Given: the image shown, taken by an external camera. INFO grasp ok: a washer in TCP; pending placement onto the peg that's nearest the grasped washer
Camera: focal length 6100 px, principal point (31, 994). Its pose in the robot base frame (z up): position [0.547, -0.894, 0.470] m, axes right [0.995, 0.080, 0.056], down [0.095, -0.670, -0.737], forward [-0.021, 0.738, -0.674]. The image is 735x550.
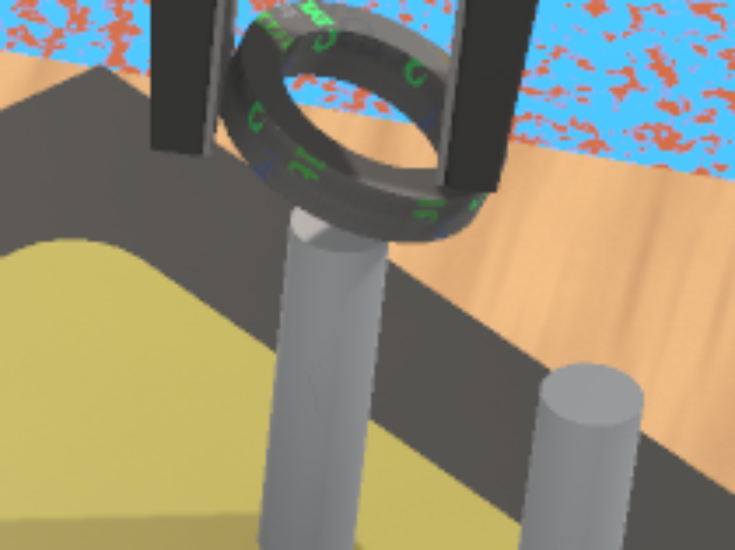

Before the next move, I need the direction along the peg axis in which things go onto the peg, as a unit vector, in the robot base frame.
[0.00, 0.00, -1.00]
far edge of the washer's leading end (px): (359, 62)
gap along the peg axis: 0.0117 m
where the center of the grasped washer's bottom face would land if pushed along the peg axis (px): (340, 234)
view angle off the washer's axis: 57 degrees
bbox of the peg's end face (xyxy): [290, 194, 390, 252]
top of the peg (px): (340, 223)
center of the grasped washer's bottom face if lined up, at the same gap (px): (350, 133)
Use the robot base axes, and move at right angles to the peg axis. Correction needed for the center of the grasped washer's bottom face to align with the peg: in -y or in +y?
+y
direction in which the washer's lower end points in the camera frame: [-0.37, 0.65, 0.66]
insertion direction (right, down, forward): [-0.06, 0.74, 0.67]
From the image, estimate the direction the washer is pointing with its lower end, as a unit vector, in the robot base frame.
[-0.32, 0.03, -0.95]
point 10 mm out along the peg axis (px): (349, 146)
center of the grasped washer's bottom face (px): (349, 144)
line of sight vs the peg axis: 55 degrees
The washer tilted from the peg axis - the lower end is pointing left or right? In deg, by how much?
left, 19 degrees
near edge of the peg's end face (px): (337, 252)
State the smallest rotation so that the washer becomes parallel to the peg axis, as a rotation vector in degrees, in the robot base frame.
[-1, -19, 0]
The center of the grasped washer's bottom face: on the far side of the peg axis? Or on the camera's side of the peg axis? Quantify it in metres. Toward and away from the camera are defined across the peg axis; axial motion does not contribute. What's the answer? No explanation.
camera's side, 0.0021 m
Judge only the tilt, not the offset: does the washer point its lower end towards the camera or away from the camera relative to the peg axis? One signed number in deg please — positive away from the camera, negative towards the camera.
1
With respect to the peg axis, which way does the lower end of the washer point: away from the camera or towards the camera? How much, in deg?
away, 1 degree
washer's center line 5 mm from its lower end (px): (369, 109)
